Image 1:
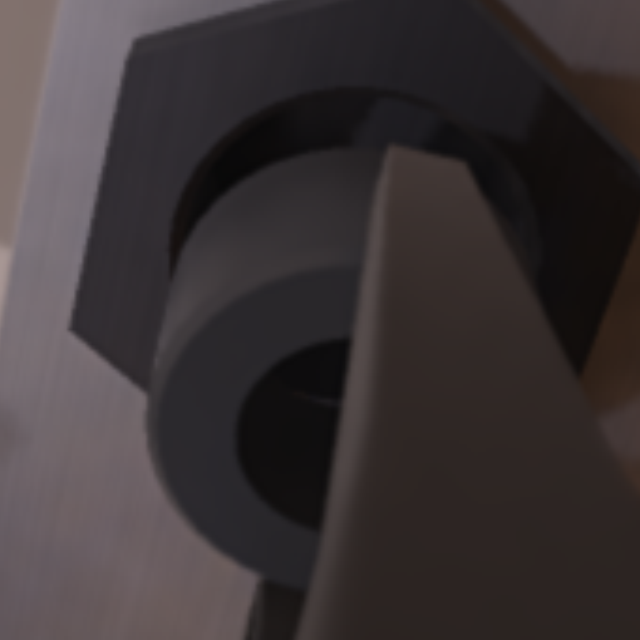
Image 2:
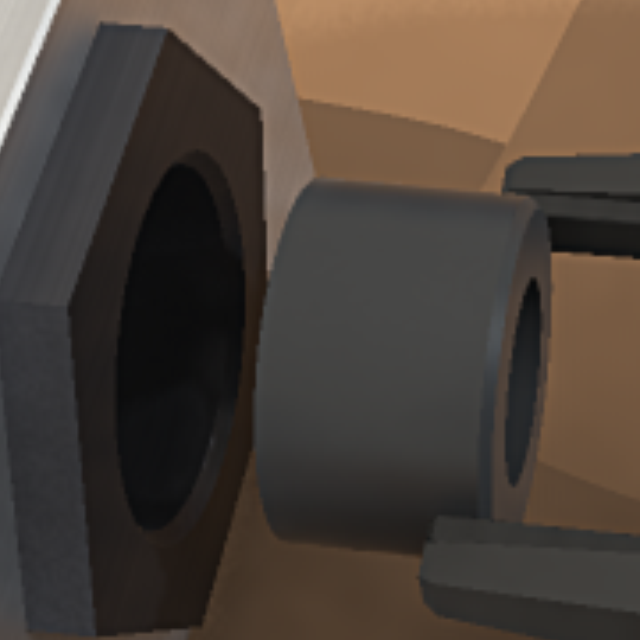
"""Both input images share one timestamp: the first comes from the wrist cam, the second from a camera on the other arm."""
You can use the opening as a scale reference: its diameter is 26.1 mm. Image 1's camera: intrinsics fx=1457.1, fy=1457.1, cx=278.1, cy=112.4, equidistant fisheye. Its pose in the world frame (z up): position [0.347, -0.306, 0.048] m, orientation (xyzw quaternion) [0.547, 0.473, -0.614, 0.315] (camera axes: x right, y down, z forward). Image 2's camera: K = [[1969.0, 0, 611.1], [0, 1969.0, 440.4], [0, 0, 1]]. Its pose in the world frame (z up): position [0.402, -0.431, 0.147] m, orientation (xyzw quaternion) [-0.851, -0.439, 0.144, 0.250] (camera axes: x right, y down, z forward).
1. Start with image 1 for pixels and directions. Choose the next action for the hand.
It's lined up and straight, so push it straight in.
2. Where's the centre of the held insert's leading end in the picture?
x=353, y=318
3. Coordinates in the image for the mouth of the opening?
x=354, y=262
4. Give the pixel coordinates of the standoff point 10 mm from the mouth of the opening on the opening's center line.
x=355, y=326
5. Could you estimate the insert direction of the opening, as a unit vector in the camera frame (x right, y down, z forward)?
[0.04, -0.35, 0.93]
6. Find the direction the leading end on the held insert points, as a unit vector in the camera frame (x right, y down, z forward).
[0.04, -0.36, 0.93]
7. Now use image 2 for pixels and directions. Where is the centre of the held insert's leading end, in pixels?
x=307, y=360
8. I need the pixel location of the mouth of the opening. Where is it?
x=186, y=349
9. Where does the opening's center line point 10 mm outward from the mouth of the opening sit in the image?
x=323, y=363
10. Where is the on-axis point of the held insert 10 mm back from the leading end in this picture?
x=446, y=374
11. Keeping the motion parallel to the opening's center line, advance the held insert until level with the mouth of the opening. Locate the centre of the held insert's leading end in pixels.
x=185, y=348
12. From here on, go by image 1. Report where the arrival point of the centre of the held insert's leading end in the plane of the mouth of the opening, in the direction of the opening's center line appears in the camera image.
x=352, y=262
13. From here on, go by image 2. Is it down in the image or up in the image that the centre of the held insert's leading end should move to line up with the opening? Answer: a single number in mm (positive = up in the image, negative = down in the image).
-0.1
